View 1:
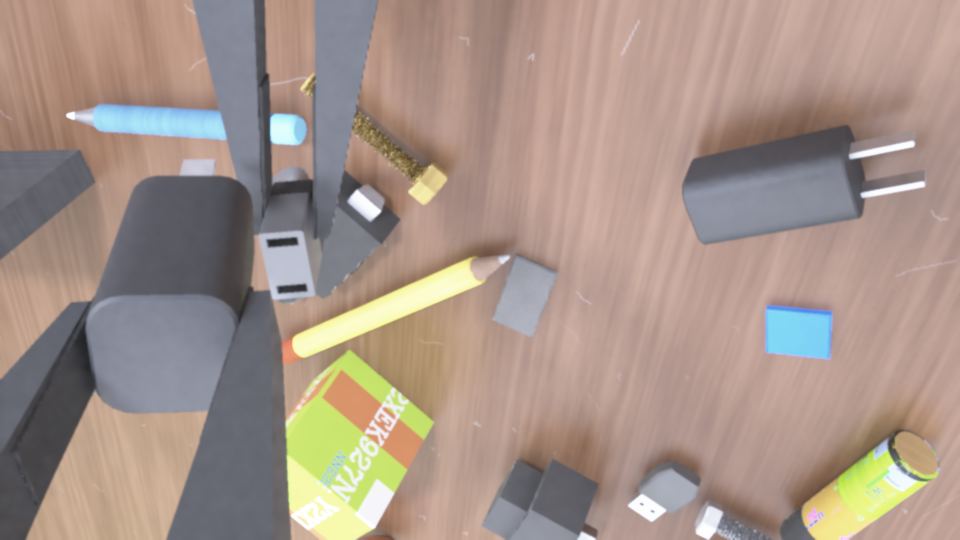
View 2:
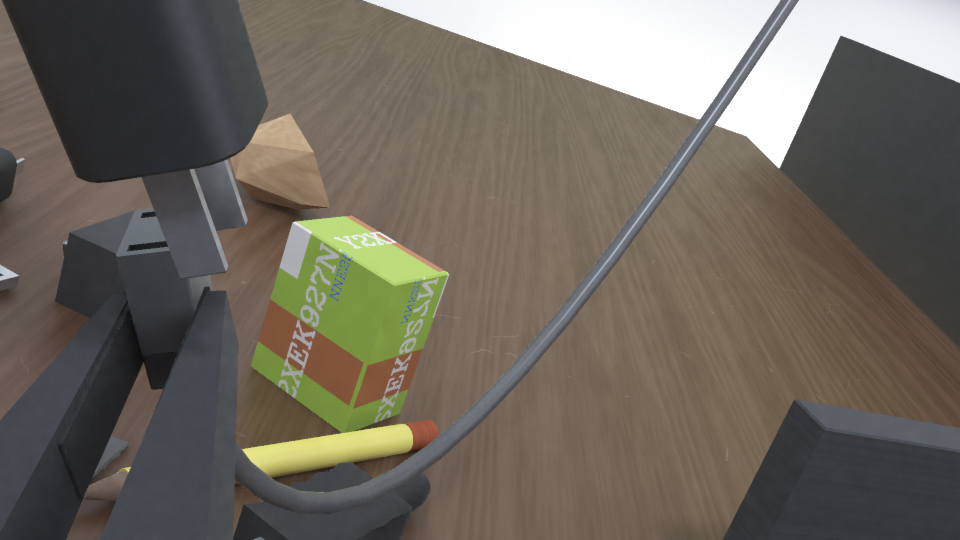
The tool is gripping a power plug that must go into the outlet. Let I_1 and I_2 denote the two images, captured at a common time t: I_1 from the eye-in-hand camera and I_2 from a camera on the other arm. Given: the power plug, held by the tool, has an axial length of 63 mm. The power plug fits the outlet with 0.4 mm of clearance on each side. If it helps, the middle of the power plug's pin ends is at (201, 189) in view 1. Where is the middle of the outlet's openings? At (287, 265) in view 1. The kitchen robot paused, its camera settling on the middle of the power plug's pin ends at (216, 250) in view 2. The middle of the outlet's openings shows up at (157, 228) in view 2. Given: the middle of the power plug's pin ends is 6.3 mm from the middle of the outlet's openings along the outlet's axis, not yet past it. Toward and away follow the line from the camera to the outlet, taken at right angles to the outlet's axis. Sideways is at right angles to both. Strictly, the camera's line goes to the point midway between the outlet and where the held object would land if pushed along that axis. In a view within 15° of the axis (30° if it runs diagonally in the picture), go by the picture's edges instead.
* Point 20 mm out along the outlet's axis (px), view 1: (276, 316)
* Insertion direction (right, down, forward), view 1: [-0.04, -0.54, 0.84]
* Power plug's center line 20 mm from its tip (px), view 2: (168, 118)
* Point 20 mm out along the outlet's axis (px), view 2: (129, 110)
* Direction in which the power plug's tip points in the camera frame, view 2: [0.17, 0.84, 0.51]
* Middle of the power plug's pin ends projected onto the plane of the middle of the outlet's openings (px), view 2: (224, 290)
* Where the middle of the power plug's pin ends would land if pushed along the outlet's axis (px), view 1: (207, 175)

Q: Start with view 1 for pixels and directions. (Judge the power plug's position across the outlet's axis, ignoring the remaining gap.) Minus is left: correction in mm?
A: 22.2 mm

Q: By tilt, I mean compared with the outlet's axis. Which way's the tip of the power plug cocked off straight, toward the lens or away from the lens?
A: Away

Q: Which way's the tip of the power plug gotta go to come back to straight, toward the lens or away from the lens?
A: Toward

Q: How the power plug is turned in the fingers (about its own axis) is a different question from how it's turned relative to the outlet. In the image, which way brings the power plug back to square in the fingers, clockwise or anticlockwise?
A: anticlockwise

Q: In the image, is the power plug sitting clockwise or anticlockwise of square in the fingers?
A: clockwise

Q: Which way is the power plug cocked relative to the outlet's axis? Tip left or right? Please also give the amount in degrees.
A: 4.6° left

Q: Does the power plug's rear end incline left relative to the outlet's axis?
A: No

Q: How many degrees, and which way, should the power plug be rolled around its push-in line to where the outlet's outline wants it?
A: 8.4° counterclockwise.

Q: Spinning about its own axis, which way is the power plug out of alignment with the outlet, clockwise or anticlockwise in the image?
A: It's out clockwise.

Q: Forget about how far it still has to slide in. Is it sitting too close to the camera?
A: Yes

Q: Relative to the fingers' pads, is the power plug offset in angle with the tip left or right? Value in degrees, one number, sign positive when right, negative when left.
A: -8.3

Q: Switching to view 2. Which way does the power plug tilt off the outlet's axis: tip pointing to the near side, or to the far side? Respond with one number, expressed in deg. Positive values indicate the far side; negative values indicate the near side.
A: 1.5
